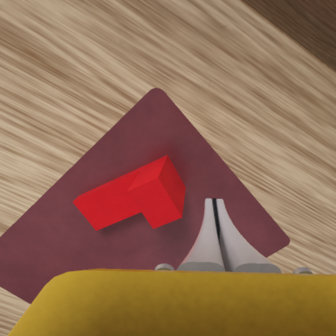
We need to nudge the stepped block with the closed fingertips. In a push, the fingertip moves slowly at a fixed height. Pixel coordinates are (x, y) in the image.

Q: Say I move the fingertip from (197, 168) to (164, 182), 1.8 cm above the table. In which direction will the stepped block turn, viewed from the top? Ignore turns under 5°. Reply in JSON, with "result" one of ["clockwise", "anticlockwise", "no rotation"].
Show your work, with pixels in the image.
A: In the image, it goes mostly left.
The center of mass is at (142, 193).
The push's line passes through the center of mass.
Pushing left, through the center of mass, slides it with almost no turn.
Answer: {"result": "no rotation"}
